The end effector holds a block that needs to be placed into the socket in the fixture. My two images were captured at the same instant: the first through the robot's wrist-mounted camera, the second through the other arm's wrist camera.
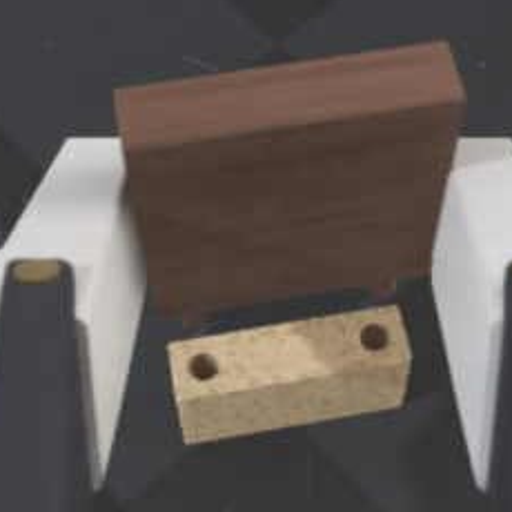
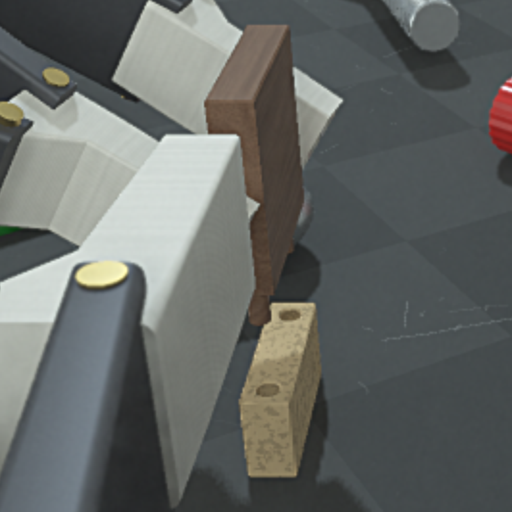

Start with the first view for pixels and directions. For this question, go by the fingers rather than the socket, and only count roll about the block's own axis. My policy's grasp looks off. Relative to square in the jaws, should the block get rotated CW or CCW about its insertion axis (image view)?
CW
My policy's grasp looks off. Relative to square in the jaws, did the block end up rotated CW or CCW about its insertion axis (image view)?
CCW
